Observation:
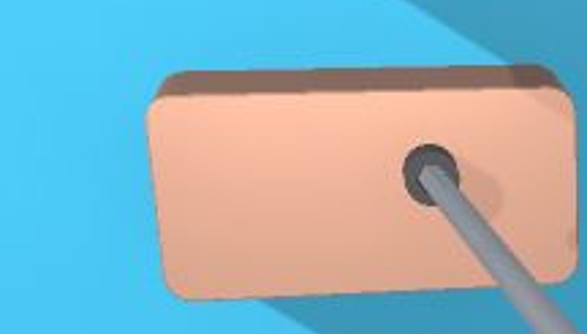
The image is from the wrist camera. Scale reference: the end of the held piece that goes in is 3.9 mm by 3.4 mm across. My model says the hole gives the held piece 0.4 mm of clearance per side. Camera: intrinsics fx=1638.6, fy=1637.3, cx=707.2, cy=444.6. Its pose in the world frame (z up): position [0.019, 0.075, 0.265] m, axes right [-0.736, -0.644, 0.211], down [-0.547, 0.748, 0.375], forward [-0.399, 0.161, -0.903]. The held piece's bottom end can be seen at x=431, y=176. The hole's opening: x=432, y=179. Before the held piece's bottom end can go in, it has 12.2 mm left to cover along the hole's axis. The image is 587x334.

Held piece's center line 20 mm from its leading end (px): x=471, y=227
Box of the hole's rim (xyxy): [416, 165, 447, 193]
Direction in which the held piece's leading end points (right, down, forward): [-0.40, -0.46, 0.80]
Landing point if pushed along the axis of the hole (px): x=426, y=157
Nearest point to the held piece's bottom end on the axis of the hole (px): x=437, y=199
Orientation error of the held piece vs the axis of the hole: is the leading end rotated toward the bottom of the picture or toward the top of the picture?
Up
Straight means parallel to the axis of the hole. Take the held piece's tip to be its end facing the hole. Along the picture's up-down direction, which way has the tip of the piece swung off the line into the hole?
Upward
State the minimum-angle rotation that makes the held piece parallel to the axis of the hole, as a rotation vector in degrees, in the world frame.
[-2, 13, 0]
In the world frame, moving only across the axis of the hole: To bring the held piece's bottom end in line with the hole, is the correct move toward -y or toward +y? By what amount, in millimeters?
+y, 2.0 mm
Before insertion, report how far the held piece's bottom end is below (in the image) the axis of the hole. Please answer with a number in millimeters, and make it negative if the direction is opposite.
-3.3
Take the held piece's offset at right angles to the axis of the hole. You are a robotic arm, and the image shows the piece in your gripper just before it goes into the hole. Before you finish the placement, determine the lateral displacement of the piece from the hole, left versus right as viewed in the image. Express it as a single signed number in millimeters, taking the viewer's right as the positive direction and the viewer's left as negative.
-0.6 mm
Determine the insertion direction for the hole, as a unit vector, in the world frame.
[0.00, 0.00, -1.00]
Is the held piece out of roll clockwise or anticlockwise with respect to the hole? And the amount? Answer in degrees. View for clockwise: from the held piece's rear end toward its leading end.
Clockwise, 0.6 degrees
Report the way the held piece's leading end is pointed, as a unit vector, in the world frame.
[0.22, 0.04, -0.97]
